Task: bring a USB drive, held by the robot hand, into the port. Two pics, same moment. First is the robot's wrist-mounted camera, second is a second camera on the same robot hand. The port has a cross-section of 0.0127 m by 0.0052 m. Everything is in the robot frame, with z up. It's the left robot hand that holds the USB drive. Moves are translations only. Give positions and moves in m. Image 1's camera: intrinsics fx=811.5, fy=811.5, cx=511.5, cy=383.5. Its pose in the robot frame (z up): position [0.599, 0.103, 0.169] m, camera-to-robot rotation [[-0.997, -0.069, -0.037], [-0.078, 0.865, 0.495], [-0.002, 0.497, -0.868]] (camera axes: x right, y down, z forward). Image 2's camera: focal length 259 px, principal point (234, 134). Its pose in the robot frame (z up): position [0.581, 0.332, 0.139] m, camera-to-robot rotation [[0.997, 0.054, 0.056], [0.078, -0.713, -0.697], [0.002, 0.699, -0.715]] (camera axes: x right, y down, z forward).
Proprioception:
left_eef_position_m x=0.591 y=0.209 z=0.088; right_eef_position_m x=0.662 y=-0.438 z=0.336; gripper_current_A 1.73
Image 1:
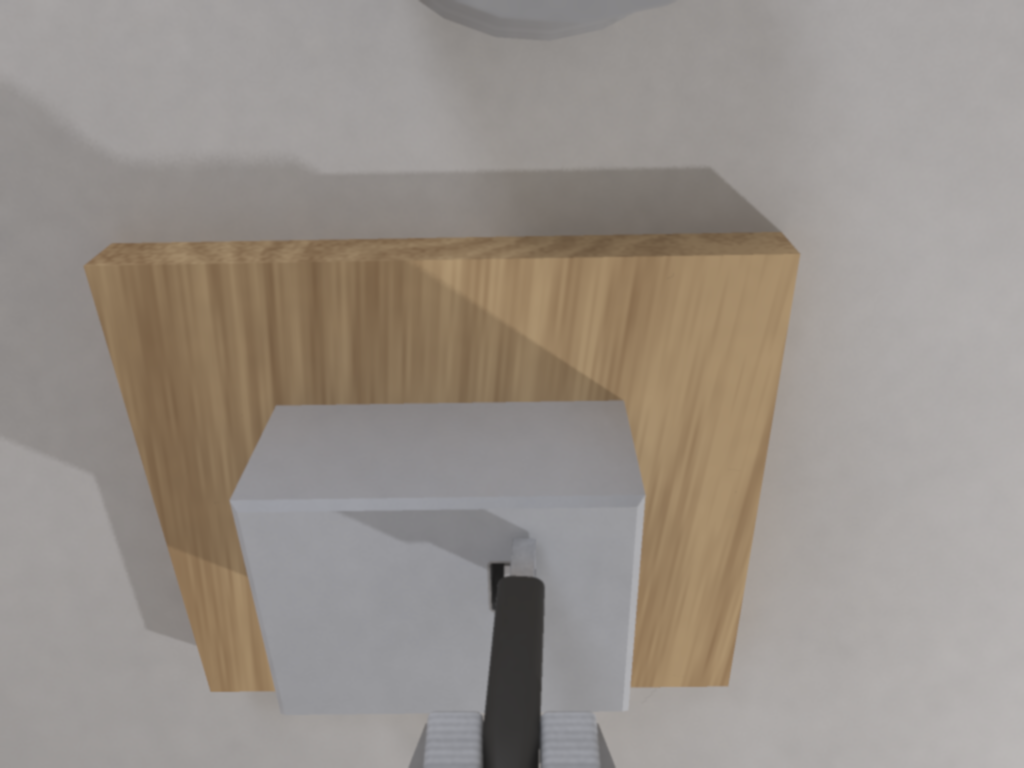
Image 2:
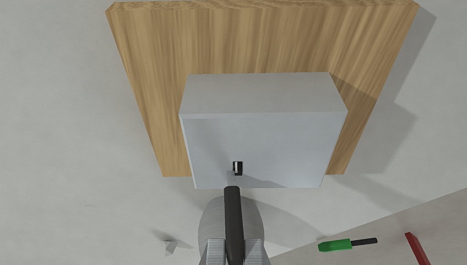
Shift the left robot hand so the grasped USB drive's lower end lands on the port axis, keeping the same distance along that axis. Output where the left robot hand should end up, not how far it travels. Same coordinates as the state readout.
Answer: x=0.594 y=0.217 z=0.088
